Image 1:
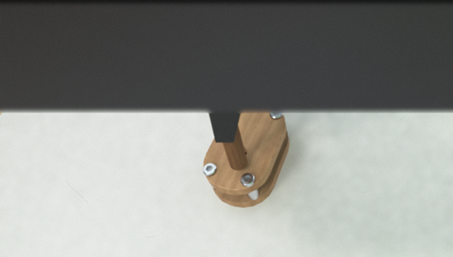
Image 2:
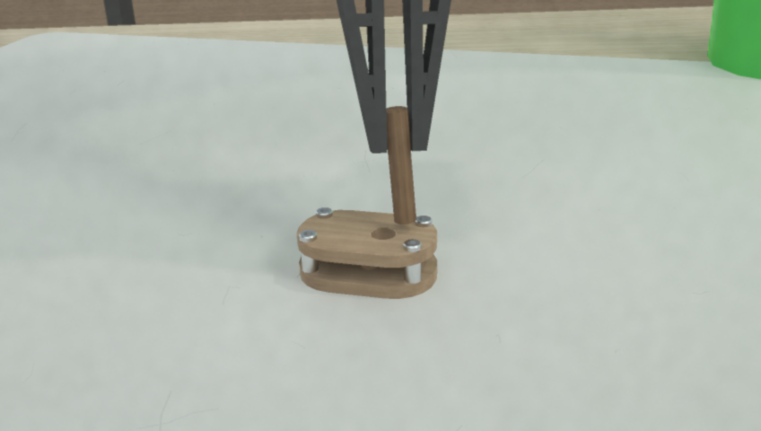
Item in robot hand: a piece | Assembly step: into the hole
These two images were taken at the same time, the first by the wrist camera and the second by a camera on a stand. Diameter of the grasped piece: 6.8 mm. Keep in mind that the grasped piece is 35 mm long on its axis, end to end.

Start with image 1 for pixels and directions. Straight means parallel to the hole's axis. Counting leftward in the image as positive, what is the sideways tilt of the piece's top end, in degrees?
-4°
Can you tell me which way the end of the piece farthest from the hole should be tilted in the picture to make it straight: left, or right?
Left
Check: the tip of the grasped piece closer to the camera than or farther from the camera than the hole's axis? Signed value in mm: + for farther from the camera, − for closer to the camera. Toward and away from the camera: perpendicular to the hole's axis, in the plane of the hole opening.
-7
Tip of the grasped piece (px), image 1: (238, 162)
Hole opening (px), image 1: (237, 152)
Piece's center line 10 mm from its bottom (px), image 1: (233, 146)
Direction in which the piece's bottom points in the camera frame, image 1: [0.19, 0.65, 0.74]
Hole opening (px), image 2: (383, 233)
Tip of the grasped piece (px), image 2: (405, 219)
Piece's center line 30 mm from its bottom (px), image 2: (396, 124)
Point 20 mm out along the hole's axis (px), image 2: (381, 172)
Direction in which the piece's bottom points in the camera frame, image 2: [0.09, 0.91, 0.40]
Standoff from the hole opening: 3 mm
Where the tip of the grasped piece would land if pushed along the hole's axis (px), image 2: (405, 229)
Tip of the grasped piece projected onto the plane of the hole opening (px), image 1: (240, 167)
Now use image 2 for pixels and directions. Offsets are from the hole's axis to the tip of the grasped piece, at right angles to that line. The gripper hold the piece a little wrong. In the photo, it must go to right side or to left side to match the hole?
Left side
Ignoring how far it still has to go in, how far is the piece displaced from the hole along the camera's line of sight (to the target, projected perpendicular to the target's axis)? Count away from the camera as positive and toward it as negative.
+2 mm
